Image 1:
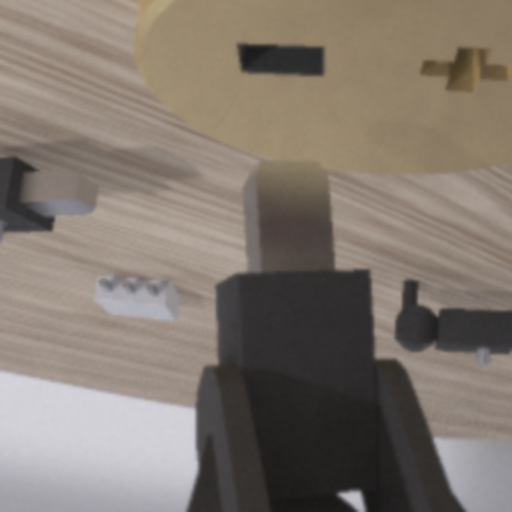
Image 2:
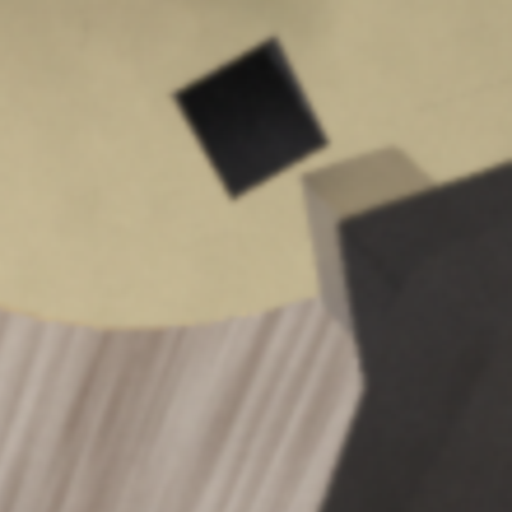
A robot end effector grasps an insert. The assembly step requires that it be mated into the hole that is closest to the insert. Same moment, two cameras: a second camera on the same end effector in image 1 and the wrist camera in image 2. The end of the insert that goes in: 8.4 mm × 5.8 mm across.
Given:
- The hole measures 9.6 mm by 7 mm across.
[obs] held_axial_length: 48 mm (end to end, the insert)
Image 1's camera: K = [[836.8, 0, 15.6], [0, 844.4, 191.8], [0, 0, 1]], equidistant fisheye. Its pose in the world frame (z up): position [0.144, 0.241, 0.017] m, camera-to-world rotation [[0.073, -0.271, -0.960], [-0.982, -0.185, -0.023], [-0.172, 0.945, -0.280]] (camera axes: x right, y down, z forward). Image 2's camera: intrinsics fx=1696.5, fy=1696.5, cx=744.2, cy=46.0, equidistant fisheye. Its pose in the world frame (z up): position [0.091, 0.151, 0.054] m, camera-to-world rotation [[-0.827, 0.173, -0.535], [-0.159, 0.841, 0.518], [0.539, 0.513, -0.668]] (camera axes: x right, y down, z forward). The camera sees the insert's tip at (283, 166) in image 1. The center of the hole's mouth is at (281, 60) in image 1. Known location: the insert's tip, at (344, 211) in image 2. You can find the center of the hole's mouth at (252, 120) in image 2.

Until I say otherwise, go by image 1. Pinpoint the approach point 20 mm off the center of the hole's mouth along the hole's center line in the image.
(269, 229)

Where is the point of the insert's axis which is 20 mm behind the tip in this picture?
(294, 348)

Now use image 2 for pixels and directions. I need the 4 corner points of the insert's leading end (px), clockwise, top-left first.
(300, 173), (373, 149), (387, 247), (316, 272)

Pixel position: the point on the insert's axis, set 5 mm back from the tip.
(382, 250)

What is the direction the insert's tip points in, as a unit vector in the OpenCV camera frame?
[-0.59, -0.35, 0.73]

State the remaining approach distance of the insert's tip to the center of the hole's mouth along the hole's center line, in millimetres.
12.1 mm

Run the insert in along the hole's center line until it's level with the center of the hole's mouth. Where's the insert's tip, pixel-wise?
(272, 97)

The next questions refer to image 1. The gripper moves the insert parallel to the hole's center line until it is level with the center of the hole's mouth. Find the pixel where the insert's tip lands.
(289, 67)

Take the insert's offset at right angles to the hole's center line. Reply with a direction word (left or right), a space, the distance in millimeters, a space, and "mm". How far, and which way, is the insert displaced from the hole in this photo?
right 0.9 mm

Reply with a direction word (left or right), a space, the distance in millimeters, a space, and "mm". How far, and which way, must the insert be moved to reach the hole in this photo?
left 0.9 mm

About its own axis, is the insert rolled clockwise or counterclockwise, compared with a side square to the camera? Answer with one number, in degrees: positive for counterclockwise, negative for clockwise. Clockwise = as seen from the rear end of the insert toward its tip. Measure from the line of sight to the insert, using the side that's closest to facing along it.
-18

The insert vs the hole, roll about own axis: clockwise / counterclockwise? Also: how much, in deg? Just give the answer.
18° clockwise

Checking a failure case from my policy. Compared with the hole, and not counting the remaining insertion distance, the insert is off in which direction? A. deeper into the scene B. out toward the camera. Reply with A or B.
A

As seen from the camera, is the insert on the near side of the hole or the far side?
far

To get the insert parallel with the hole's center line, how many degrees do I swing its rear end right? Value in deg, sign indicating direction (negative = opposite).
-9

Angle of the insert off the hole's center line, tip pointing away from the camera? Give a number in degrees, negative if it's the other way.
-6

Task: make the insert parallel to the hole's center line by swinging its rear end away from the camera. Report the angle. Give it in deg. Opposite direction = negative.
-6

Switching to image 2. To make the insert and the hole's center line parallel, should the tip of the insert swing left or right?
Right
